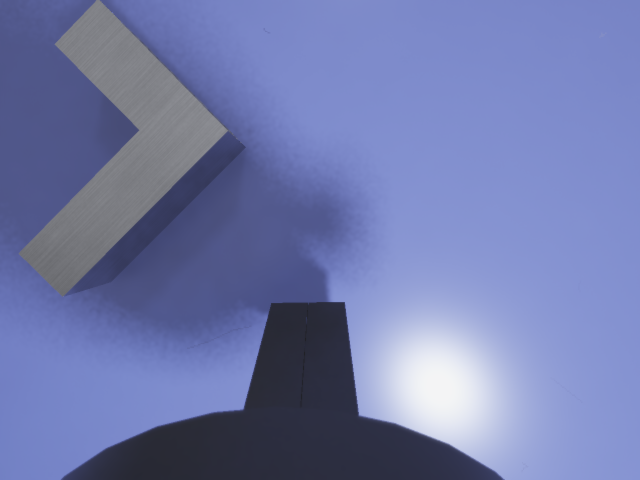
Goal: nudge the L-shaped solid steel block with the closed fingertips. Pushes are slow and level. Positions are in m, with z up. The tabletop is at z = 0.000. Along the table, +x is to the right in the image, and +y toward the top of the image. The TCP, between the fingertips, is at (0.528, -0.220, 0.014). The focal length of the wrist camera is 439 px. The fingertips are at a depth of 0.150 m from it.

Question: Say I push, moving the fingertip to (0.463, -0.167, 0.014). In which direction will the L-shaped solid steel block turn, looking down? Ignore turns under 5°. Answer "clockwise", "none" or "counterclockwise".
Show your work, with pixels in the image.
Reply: The push goes from (308, 321) to (115, 164).
In the image, it goes mostly left.
The center of mass is at (142, 157).
The push's line passes below the center of mass.
Pushing left, below the center of mass, turns it clockwise.
Answer: clockwise
